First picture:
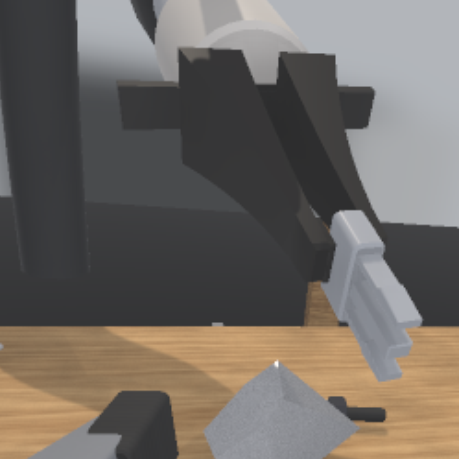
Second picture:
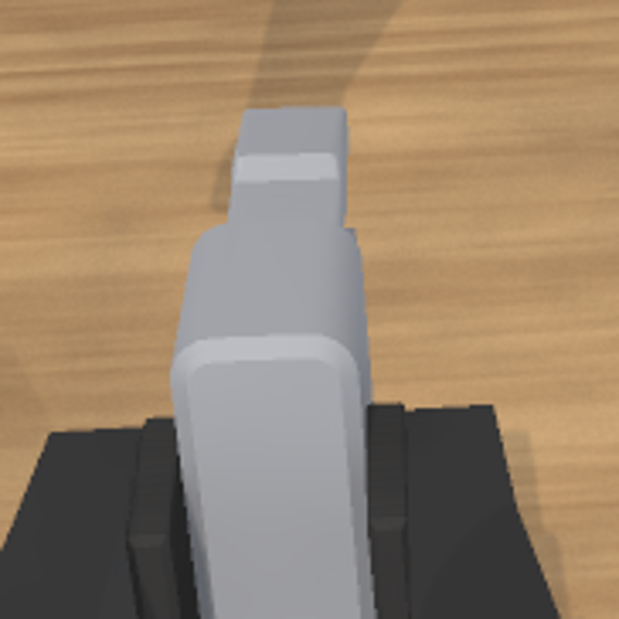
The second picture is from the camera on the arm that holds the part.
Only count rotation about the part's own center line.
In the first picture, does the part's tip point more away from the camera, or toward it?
toward
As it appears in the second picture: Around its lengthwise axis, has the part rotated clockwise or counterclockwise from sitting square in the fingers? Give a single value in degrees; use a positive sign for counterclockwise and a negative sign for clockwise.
-1
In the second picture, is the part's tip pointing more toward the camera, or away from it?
away
